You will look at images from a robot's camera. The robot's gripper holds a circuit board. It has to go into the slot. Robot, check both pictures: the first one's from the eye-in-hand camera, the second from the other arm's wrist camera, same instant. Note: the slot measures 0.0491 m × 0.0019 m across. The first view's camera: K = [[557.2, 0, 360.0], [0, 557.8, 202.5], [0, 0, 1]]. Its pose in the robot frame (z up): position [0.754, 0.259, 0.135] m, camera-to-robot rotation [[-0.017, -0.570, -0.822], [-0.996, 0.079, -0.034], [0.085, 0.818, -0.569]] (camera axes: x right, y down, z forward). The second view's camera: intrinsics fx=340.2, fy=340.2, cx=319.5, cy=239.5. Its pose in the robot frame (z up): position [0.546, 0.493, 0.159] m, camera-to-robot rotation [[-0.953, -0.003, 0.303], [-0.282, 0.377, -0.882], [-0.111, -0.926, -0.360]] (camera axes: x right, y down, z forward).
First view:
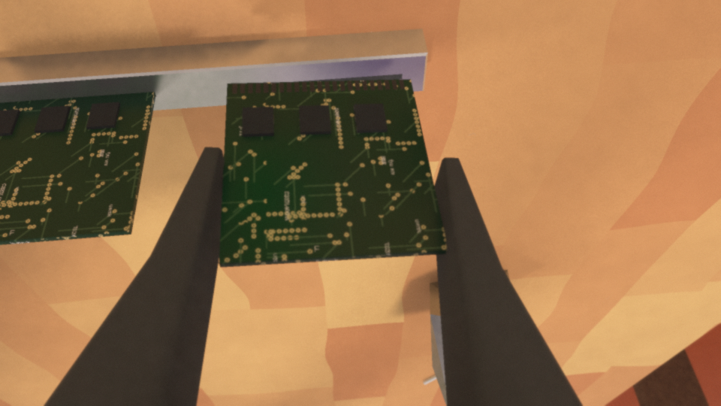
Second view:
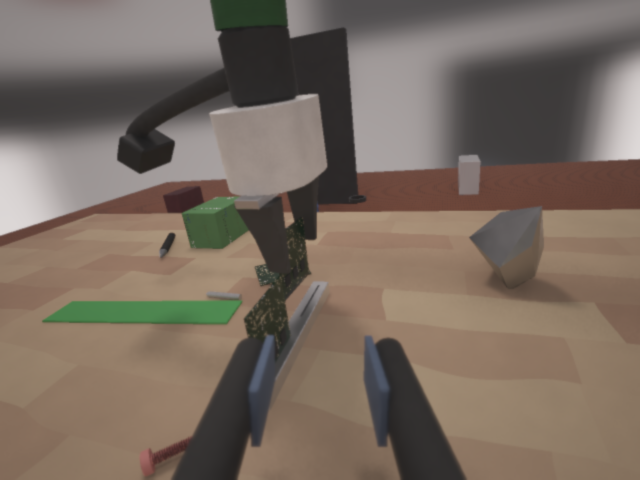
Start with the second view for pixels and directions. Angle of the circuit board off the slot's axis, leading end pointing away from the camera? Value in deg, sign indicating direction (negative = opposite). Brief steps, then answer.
If it were straight, the circuit board would be seen about 62° from end-on
It's seen about 62° from end-on
Its back end leans 62 - 62 = 0°
Final answer: 0
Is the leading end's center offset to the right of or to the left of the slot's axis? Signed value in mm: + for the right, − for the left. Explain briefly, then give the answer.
Leading end at [297, 286], slot at [310, 299]
Gap along the axis ≈ 11.5 mm
Pushed straight in, it lands at [299, 298]
Its miss has a component of 11.0 px to the left
Scale that way ≈ 1.19 px/mm
Offset = 11.0 / 1.19 = 9.2 mm
Final answer: -9.2
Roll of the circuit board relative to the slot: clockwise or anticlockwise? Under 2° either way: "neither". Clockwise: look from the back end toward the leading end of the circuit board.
clockwise
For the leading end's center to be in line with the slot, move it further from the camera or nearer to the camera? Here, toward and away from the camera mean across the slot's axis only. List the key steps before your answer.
The second view: leading end at [297, 286], slot at [310, 299]
The first view: leading end at [320, 82], slot at [319, 82]
Let g be the gap along the axis, d the offset away from the second view's camera, and s the offset to the right in the second view
s ≈ -9.3 mm
In the second view it looks 12.2 mm out along the axis: 0.86 g + 0.51 d + 0.01 s = 12.2
In the first view it looks 0.3 mm across the axis (right is positive): 0.91 d + 0.42 s = 0.3
Solving: g = 11.6 mm, d = 4.6 mm
Final answer: nearer
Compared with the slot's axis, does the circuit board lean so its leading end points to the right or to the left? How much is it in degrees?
1° left
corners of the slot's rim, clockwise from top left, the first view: [235, 85], [401, 74], [401, 78], [236, 90]
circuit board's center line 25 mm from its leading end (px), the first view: [327, 155]
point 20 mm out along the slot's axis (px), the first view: [322, 133]
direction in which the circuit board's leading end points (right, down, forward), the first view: [-0.10, -0.82, 0.56]
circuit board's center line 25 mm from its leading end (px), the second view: [293, 259]
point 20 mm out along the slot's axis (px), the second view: [307, 278]
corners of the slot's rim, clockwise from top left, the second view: [317, 285], [319, 285], [302, 316], [299, 316]
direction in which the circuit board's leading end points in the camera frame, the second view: [0.10, 0.93, 0.35]
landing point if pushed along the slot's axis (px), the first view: [318, 54]
